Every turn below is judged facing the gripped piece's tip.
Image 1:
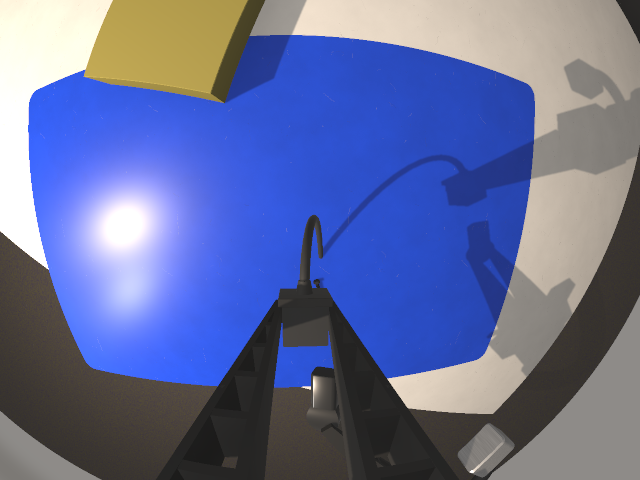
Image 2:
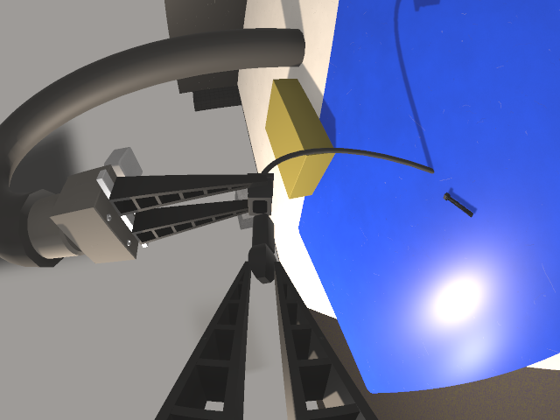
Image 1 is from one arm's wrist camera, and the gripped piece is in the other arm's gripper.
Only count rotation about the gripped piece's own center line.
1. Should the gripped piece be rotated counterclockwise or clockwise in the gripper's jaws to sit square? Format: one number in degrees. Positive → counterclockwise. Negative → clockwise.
+23
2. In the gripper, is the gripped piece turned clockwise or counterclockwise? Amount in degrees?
clockwise, 23 degrees
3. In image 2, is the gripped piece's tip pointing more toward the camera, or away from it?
away
